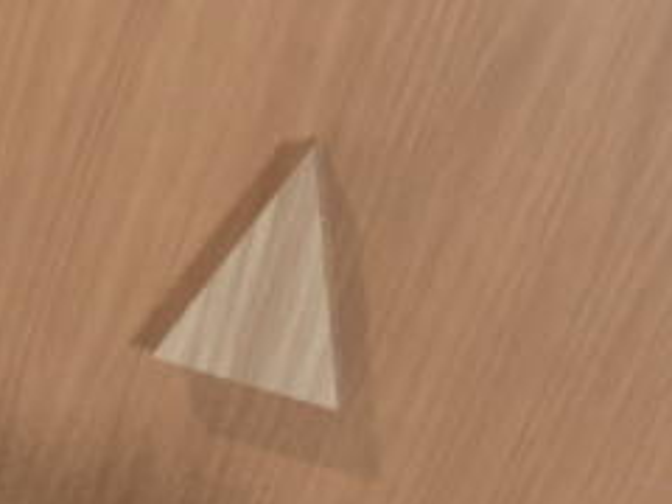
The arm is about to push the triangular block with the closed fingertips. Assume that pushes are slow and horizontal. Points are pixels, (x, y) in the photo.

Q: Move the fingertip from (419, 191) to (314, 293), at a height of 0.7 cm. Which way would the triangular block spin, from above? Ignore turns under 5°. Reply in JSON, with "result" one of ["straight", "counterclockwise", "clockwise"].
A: {"result": "straight"}
